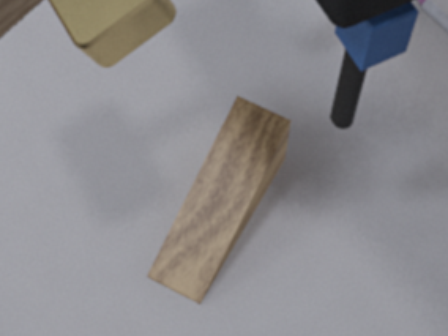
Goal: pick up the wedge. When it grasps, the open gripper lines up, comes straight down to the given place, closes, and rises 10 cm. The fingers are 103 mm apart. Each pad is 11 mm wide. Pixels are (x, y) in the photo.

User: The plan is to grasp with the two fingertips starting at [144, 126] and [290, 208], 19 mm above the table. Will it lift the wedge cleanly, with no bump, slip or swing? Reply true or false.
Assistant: true
